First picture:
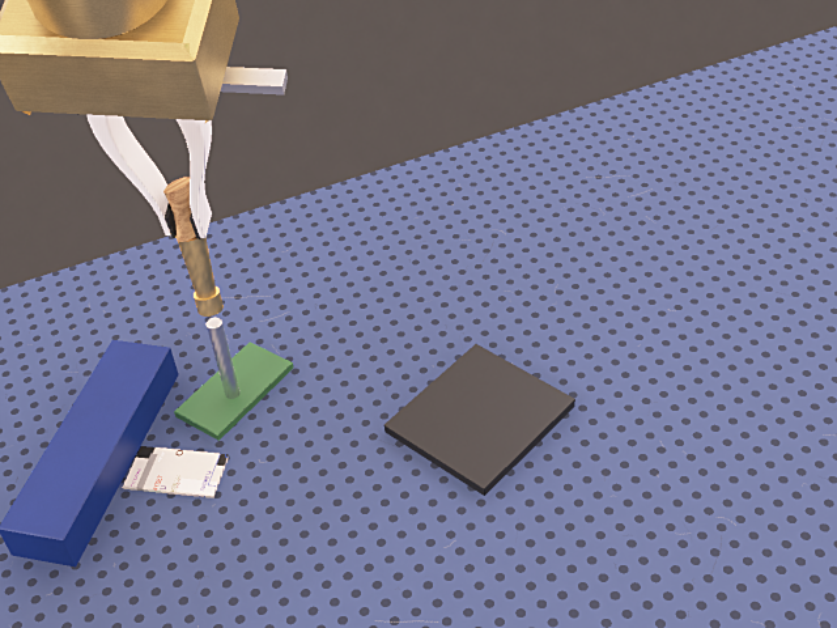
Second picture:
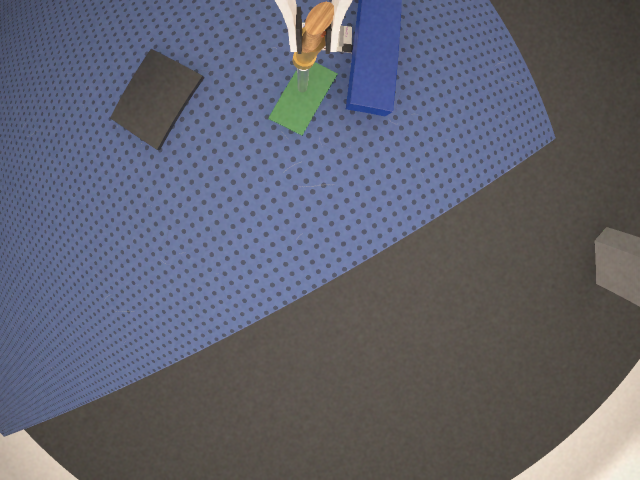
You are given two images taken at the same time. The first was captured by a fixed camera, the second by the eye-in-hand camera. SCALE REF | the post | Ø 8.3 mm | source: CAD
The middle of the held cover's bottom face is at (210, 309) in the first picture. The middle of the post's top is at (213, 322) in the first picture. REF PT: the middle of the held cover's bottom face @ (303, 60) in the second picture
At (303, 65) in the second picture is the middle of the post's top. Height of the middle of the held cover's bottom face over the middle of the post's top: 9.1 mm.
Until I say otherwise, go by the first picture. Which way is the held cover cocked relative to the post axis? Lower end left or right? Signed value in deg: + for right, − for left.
0
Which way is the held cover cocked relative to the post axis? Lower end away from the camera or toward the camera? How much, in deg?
9 degrees toward
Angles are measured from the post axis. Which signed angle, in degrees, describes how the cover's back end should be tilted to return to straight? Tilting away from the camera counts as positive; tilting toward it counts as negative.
-9°
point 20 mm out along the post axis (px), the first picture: (206, 293)
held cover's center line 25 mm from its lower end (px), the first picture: (199, 268)
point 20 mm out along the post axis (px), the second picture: (304, 53)
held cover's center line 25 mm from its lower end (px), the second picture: (307, 49)
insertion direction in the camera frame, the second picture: [-0.07, -0.25, 0.97]
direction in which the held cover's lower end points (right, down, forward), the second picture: [-0.14, -0.38, 0.91]
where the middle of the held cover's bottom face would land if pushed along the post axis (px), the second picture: (303, 65)
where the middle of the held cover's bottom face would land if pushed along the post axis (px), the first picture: (214, 322)
